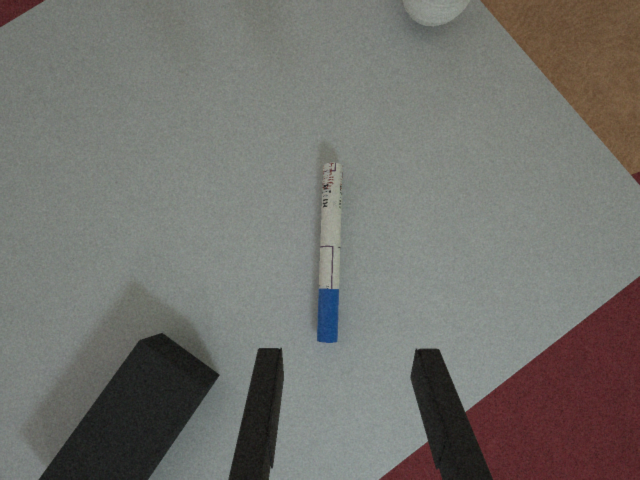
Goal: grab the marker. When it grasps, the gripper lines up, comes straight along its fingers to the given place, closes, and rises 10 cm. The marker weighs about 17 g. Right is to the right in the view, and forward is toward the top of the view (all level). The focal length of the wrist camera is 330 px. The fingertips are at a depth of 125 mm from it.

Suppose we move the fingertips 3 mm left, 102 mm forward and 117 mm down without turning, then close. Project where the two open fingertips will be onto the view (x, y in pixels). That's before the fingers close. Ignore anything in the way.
(298, 187) and (362, 187)

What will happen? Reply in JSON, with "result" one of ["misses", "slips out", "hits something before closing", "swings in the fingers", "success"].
{"result": "misses"}
